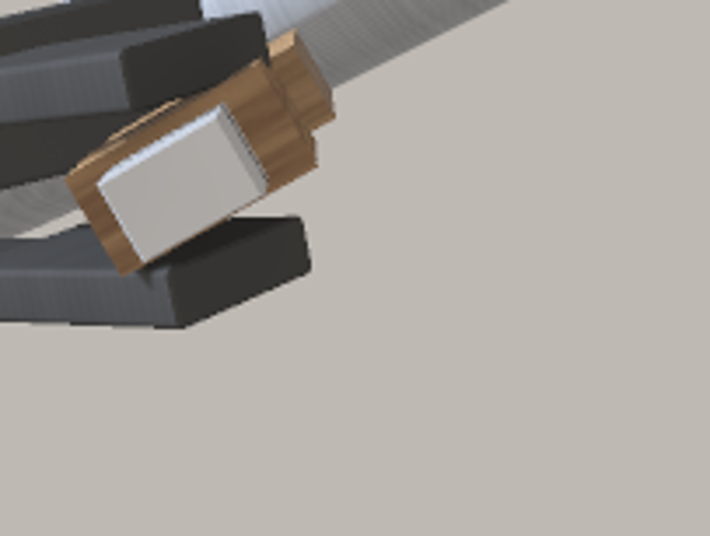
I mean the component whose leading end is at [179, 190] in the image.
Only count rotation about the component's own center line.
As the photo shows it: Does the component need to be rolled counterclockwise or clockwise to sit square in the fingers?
clockwise
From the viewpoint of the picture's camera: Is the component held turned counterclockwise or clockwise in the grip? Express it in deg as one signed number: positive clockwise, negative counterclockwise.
-19
